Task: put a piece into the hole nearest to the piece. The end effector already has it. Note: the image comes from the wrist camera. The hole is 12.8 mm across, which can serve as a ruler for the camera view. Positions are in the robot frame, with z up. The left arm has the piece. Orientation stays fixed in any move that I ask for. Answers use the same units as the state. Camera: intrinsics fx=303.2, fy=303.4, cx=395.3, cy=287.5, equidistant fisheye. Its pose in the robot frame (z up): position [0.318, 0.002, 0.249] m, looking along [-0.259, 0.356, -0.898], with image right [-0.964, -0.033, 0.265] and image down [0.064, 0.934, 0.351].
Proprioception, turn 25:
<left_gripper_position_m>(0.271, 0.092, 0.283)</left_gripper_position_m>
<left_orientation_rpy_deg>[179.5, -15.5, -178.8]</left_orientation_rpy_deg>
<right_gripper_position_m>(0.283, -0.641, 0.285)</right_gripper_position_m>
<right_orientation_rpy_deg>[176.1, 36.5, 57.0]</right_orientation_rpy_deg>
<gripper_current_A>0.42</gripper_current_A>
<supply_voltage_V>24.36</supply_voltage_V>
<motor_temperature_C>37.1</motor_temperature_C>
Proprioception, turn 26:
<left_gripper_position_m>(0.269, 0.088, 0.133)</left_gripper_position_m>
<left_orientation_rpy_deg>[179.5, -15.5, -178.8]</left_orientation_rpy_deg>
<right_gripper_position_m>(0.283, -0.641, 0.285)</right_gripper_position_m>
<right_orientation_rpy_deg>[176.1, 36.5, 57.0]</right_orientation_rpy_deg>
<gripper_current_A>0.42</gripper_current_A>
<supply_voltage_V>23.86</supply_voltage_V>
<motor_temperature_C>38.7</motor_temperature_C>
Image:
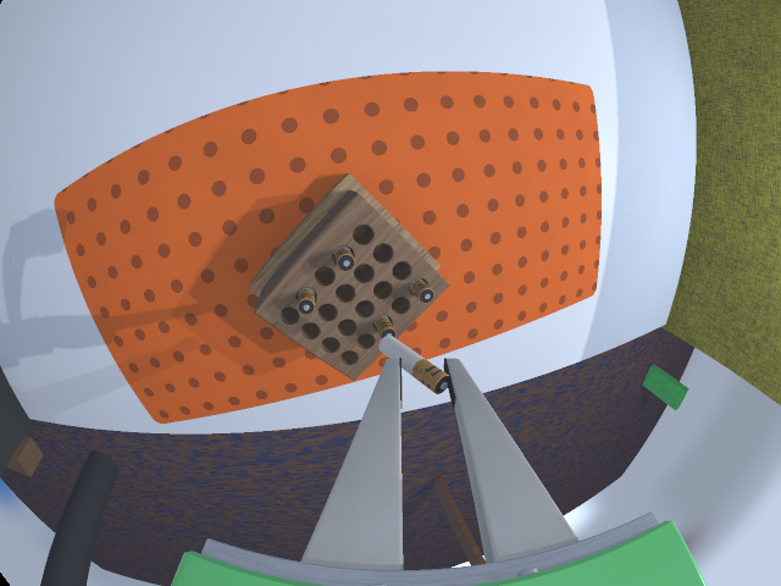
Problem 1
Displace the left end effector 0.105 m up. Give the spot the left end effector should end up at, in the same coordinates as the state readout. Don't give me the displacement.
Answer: (0.269, 0.088, 0.238)
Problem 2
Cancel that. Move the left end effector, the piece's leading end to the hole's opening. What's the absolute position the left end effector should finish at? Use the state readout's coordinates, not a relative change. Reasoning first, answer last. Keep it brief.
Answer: Now at (0.269, 0.088, 0.133)
Move by (0.004, -0.001, -0.043)
x: 0.269 + 0.004 = 0.273
y: 0.088 - 0.001 = 0.087
z: 0.133 - 0.043 = 0.090
Final answer: (0.273, 0.087, 0.090)
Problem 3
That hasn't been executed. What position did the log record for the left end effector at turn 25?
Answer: (0.271, 0.092, 0.283)
